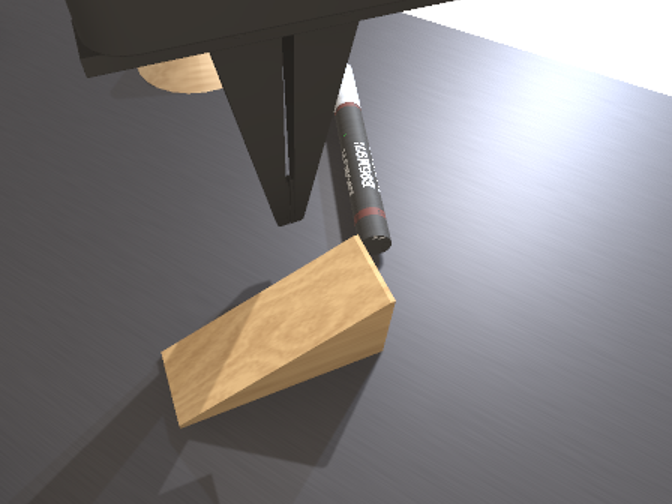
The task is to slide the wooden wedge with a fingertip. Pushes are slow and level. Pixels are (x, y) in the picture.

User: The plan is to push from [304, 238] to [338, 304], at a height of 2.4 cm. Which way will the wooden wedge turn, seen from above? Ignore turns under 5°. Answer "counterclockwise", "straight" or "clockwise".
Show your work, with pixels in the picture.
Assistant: In the picture, it goes mostly down.
The center of mass is at [300, 327]. Projected to the push's height, it's at [300, 316].
The push's line passes right of the center of mass.
Pushing down, right of the center of mass, turns it clockwise.
Answer: clockwise
